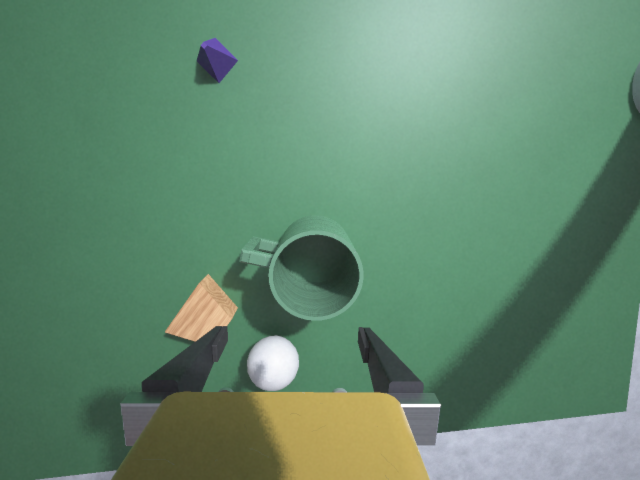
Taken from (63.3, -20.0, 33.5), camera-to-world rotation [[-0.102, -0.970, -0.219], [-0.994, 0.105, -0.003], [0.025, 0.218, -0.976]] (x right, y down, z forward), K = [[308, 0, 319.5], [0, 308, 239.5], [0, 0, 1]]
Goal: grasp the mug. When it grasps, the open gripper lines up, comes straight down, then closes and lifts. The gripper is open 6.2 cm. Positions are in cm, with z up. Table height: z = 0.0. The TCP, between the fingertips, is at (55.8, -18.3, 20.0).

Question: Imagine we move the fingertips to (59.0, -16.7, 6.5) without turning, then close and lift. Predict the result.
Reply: A finger hits the mug on the way in.

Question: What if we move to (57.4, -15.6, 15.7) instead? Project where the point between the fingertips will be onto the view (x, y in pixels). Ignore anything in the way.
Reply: (249, 279)

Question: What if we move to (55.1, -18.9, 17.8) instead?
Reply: (307, 324)

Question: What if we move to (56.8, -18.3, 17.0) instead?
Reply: (294, 291)

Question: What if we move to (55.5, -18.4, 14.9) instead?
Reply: (300, 298)

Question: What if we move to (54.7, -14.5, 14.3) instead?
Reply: (243, 310)

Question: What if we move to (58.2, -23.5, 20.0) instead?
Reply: (398, 275)

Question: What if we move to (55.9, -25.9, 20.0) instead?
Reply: (450, 315)
